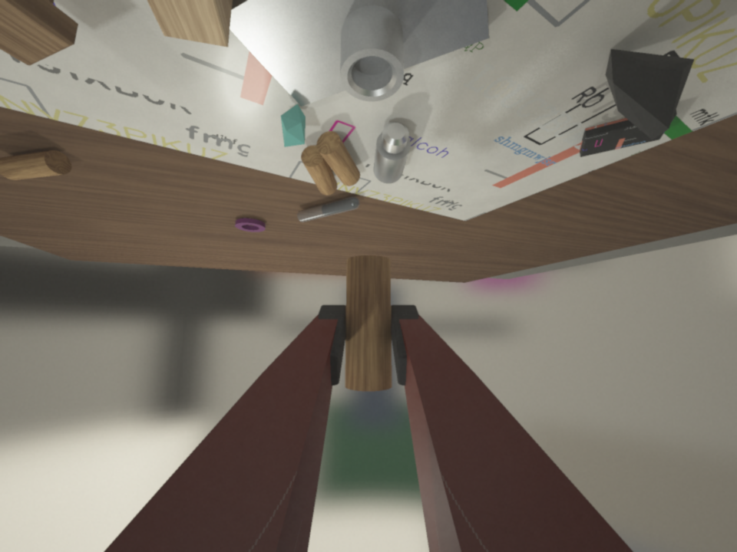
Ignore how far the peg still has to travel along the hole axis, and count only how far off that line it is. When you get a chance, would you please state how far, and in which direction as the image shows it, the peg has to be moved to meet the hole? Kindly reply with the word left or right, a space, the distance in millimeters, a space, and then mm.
right 1.6 mm
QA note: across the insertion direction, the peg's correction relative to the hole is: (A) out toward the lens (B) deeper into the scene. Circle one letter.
A
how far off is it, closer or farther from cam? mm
farther, 3.3 mm
